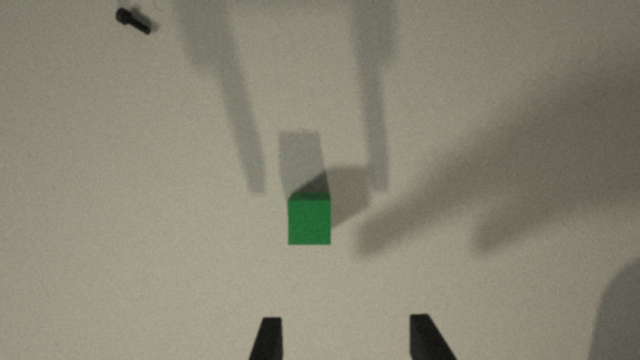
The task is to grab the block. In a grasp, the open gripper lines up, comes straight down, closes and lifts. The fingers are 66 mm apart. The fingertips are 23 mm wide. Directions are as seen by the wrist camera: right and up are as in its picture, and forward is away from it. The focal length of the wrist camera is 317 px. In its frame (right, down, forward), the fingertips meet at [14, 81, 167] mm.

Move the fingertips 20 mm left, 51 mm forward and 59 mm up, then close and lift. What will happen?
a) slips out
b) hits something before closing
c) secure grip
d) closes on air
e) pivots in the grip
c

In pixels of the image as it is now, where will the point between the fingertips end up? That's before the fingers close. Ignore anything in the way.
[310, 212]

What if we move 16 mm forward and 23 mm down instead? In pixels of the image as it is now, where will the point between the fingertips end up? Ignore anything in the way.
[343, 359]
